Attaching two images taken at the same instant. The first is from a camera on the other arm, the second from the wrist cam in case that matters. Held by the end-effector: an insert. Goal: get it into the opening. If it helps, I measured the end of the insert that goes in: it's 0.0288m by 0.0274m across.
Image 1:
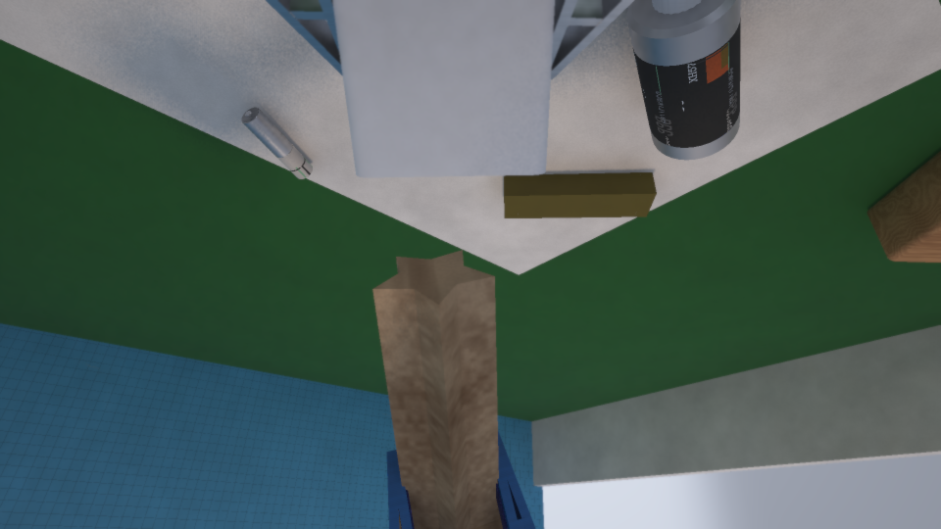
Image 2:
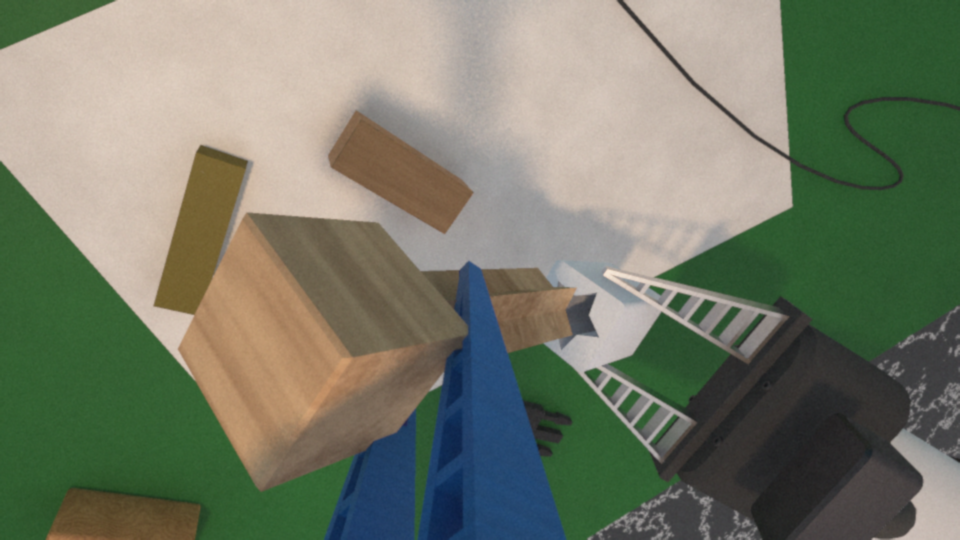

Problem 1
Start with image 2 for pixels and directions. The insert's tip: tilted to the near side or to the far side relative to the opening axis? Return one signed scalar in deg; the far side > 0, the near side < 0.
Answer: 0
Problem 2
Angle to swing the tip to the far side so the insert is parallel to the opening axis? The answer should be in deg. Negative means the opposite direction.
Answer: 0
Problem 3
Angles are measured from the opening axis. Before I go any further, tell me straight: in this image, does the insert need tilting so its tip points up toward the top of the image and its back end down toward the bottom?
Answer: No
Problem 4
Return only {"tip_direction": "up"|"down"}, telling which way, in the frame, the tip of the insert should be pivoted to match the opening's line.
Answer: {"tip_direction": "down"}
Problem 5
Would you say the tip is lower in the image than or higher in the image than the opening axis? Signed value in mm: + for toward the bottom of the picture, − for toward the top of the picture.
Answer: -4.6
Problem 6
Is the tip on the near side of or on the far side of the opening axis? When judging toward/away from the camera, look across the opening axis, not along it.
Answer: near side
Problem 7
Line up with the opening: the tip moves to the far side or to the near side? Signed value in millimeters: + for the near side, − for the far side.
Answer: -4.4
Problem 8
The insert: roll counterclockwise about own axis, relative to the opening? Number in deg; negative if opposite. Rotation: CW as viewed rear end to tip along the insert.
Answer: -10
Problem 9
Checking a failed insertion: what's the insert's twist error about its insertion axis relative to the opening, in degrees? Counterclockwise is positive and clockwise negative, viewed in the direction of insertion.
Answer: -10°
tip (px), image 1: (433, 273)
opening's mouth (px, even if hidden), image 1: (454, 150)
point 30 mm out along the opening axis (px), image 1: (459, 273)
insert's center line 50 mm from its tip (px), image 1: (445, 427)
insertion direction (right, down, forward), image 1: [-0.02, -0.89, -0.46]
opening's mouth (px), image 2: (570, 315)
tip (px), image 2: (545, 306)
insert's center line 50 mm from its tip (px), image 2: (470, 318)
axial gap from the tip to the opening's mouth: 29.8 mm
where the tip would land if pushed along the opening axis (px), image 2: (578, 303)
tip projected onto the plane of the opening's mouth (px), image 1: (425, 151)
